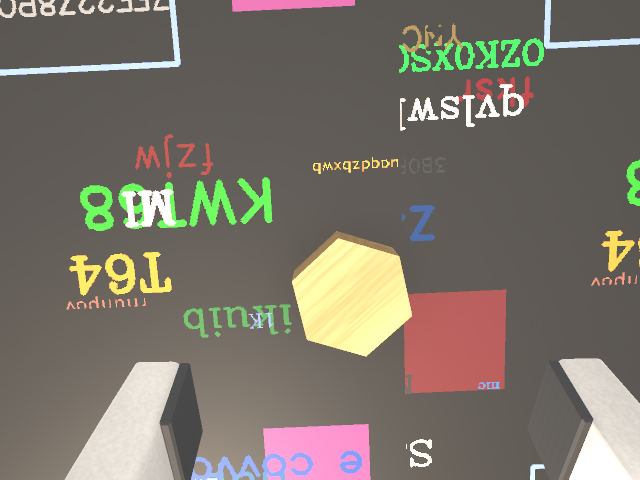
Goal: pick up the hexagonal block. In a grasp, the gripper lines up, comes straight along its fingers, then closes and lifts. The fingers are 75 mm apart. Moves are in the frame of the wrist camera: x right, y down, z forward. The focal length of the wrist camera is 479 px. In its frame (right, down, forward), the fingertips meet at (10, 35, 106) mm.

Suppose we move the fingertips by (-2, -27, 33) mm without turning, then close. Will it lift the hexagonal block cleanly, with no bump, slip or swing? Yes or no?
Yes

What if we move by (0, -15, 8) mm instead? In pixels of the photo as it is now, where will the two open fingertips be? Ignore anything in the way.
(205, 325) and (521, 323)

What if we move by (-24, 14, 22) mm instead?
(127, 424) and (409, 422)

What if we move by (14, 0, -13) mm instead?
(253, 418) and (638, 415)
